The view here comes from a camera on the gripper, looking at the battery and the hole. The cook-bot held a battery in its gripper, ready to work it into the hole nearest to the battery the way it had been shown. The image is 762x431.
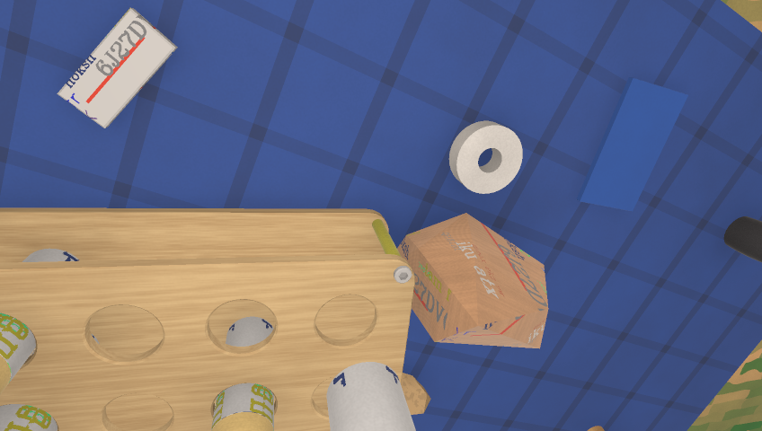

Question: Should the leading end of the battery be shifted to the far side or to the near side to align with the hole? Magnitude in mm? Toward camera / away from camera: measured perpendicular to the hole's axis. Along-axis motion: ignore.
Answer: 2.6 mm to the far side
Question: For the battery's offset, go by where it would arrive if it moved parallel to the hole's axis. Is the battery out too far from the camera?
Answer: No
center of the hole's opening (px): [346, 322]
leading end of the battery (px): [363, 390]
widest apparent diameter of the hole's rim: 63 px
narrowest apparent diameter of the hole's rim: 50 px
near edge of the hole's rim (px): [341, 297]
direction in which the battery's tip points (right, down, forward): [-0.21, -0.37, 0.91]
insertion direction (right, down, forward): [-0.22, -0.38, 0.90]
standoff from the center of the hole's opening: 34.9 mm
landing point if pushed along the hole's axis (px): [346, 316]
